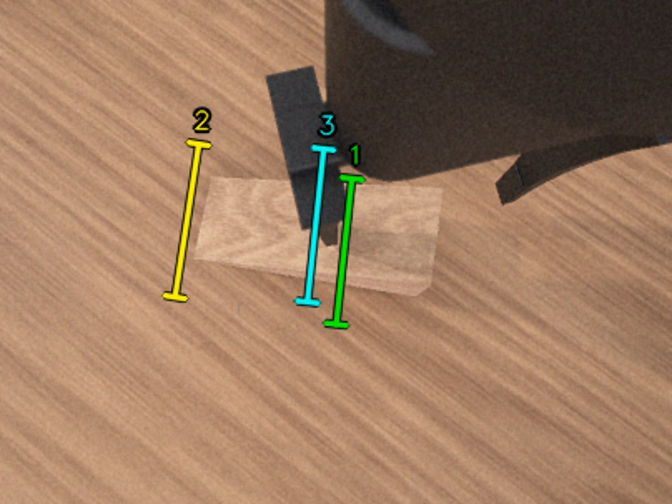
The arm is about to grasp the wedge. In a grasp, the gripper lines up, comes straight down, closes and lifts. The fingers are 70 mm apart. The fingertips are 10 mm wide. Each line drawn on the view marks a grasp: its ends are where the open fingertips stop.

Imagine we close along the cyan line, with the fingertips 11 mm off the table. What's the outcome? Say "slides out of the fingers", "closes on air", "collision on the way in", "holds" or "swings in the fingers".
holds
